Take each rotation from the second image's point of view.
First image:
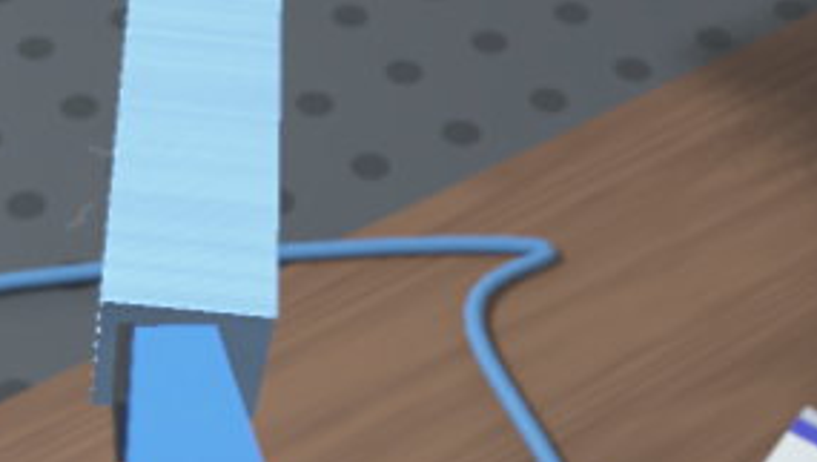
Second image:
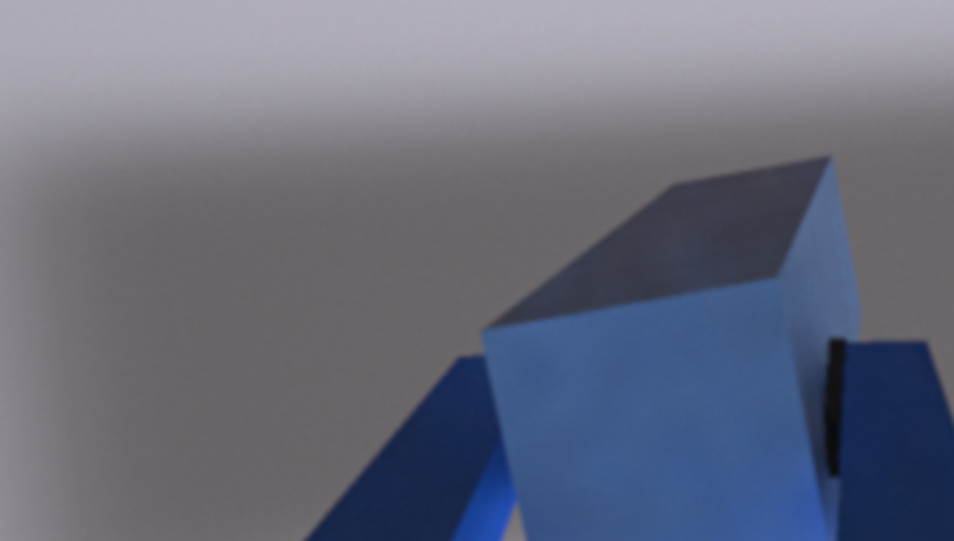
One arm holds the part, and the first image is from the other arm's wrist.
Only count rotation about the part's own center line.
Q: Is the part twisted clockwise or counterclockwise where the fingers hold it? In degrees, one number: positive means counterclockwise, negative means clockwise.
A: +8

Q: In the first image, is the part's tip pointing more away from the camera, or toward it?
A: toward
